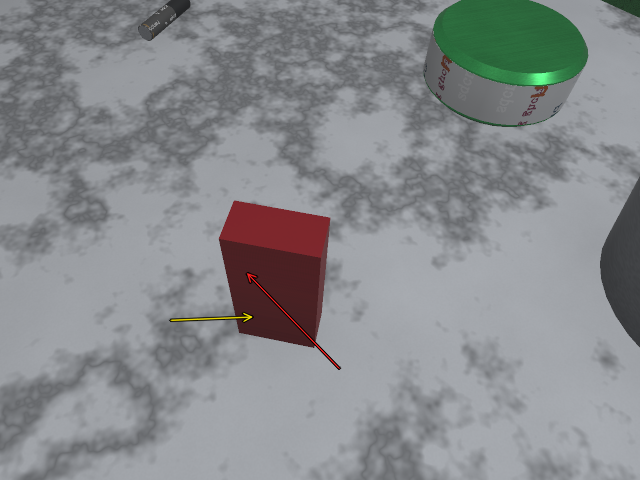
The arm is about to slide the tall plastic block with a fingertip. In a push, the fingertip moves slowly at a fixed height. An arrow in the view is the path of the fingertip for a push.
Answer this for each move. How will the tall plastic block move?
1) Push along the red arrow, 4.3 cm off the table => It starts to tip over.
